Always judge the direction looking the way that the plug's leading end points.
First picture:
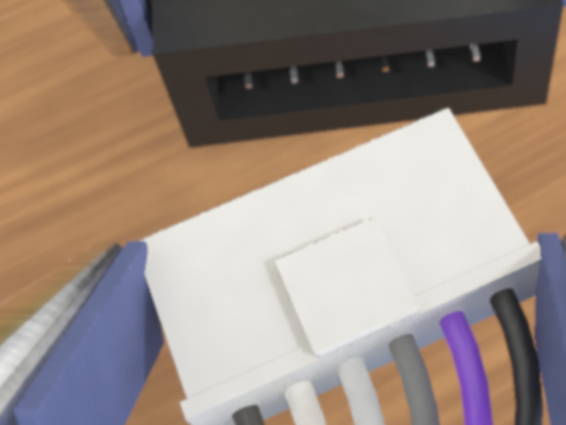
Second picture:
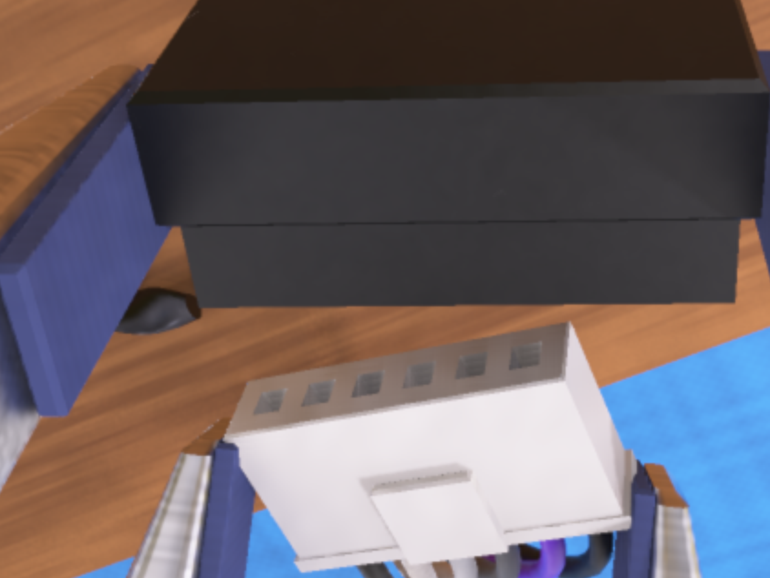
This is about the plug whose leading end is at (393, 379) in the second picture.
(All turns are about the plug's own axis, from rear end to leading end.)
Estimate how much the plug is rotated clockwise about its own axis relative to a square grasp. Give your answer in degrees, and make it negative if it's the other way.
-3.1
